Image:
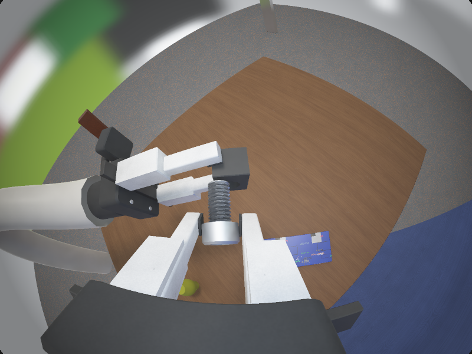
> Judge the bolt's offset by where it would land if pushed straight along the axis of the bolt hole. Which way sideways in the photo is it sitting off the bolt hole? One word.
left
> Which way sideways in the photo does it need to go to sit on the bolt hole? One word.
right
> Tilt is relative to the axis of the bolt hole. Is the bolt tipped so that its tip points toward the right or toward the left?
Its tip points toward the right.
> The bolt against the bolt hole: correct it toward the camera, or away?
away
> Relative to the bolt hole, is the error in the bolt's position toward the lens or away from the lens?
Toward the lens
